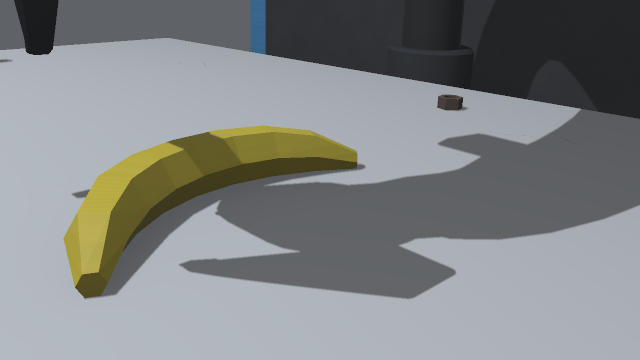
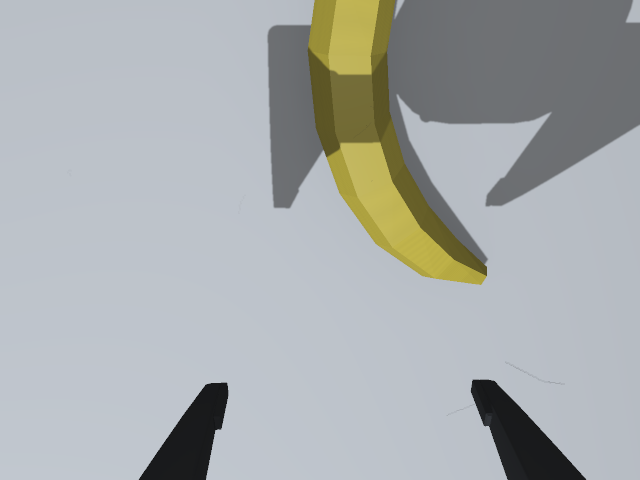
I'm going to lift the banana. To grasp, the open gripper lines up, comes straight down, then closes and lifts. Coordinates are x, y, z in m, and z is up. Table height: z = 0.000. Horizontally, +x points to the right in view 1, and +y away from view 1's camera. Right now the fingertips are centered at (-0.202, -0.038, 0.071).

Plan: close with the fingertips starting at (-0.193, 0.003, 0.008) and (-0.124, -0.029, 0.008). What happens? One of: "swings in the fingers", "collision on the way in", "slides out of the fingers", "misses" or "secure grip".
secure grip
